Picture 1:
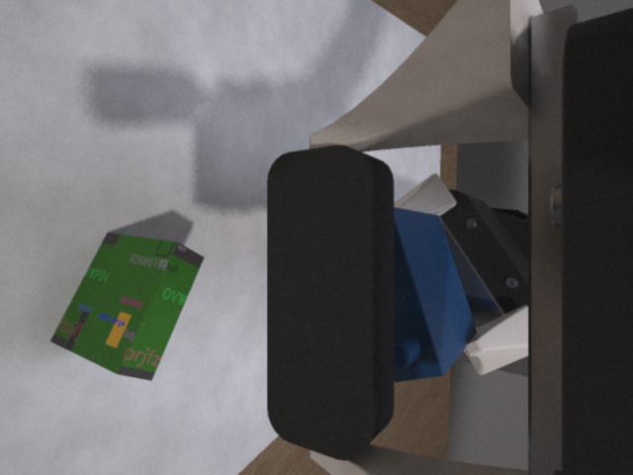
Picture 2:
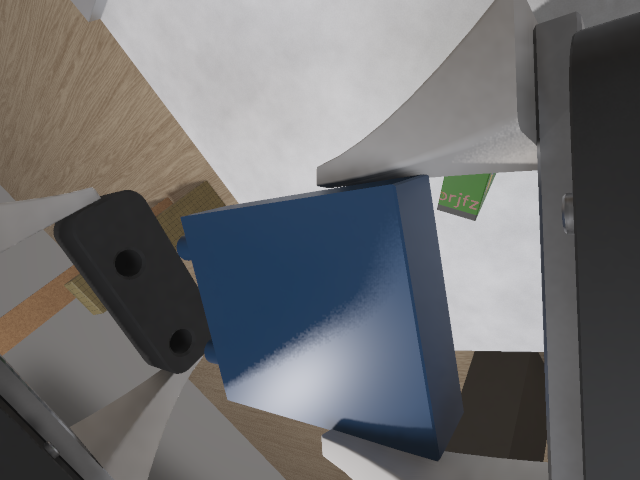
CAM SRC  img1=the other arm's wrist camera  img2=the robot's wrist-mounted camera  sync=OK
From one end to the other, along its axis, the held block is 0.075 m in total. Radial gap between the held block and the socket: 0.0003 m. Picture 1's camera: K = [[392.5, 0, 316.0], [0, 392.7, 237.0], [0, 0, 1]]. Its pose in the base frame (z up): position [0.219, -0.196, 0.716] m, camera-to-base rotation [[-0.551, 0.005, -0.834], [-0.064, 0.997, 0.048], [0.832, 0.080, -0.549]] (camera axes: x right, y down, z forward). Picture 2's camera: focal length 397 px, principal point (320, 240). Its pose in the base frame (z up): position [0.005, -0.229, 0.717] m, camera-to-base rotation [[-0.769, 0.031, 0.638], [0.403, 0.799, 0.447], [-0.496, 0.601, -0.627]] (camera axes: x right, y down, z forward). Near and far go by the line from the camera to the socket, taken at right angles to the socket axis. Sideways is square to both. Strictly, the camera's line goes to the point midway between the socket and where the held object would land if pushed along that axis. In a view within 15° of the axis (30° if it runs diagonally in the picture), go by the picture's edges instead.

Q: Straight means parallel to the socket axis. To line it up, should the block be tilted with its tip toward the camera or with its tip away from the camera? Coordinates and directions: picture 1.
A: Tilt it 1.7° with its tip away from the camera.
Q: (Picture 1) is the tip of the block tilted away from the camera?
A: no
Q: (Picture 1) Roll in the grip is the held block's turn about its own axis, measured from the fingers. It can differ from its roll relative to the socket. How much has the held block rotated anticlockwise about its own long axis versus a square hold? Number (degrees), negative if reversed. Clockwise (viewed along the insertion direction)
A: 14.9
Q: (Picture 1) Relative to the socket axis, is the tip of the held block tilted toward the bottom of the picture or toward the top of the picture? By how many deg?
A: 0.9° down
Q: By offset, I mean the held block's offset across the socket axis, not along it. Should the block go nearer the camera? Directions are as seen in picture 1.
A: Yes
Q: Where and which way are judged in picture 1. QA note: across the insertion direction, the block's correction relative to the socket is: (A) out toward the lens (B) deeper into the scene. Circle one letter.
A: A
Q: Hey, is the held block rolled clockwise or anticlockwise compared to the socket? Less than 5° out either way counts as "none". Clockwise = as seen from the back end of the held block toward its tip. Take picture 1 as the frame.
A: clockwise
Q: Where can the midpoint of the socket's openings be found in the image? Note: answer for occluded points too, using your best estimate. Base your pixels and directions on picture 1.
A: (359, 313)
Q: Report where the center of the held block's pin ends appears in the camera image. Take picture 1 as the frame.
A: (377, 299)
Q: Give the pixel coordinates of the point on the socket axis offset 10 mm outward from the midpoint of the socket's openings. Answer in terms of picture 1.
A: (376, 307)
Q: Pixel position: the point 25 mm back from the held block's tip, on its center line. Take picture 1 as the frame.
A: (405, 289)
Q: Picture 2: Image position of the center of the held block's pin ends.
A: (200, 299)
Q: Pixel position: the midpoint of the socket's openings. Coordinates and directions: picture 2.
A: (157, 304)
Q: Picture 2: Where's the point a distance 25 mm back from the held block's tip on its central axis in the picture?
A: (256, 303)
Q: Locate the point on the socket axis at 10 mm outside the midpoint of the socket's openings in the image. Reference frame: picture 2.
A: (174, 306)
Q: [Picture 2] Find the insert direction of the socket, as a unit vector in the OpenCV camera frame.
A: [-0.78, 0.03, 0.63]
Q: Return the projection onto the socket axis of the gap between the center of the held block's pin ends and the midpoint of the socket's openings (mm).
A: 19.8
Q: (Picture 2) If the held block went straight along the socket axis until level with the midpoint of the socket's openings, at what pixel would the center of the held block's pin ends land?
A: (166, 296)
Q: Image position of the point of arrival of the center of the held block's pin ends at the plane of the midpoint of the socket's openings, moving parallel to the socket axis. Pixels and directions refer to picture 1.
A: (345, 310)
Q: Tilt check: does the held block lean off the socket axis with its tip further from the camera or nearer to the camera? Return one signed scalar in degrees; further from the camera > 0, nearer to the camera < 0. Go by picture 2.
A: -1.2
